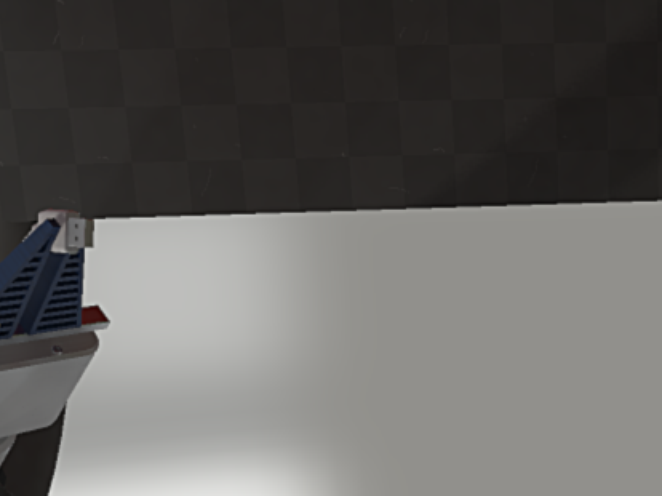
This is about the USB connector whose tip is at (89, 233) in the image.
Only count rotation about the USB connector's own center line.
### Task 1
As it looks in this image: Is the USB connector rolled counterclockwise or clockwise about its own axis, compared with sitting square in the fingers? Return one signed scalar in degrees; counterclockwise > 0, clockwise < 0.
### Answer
-9
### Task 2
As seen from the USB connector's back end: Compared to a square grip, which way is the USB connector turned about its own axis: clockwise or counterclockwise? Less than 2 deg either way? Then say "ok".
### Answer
Counterclockwise
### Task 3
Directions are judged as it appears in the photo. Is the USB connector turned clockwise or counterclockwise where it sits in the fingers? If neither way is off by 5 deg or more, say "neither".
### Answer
Clockwise
